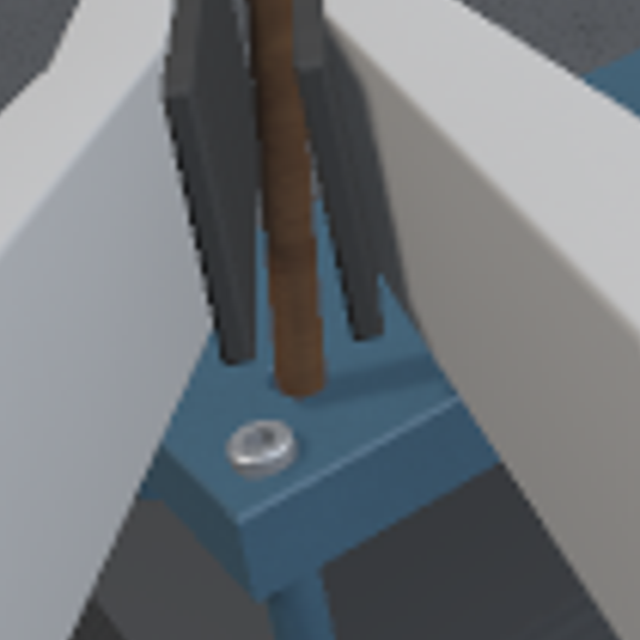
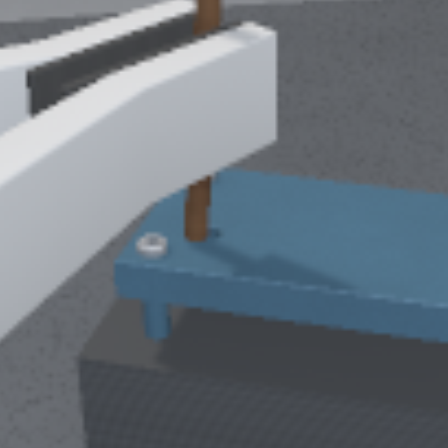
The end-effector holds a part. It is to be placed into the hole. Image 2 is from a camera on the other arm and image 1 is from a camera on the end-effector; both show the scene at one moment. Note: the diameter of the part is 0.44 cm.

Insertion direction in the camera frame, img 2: [-0.04, 0.86, 0.51]
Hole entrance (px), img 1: [293, 373]
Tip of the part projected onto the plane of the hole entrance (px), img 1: [304, 396]
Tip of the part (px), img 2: [196, 235]
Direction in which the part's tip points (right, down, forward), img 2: [-0.13, 0.80, 0.58]
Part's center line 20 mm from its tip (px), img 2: [200, 141]
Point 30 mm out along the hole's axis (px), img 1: [223, 60]

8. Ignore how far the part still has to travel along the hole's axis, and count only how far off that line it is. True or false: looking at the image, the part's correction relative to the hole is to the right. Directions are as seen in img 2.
True
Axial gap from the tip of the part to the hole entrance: 1.3 mm

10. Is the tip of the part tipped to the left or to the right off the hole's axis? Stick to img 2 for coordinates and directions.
Left

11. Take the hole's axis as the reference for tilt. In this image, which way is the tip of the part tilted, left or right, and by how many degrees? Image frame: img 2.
Left, 4.0 degrees
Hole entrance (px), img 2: [207, 232]
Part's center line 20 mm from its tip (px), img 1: [284, 169]
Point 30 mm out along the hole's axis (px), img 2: [203, 81]

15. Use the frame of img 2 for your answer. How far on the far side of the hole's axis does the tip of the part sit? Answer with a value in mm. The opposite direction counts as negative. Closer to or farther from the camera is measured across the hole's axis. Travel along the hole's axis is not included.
-3.2
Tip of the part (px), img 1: [301, 382]

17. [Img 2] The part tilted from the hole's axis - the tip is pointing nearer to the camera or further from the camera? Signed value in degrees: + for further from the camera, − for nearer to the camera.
+6.3

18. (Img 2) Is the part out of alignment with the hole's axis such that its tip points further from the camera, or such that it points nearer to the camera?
Further
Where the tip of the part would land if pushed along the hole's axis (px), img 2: [196, 241]
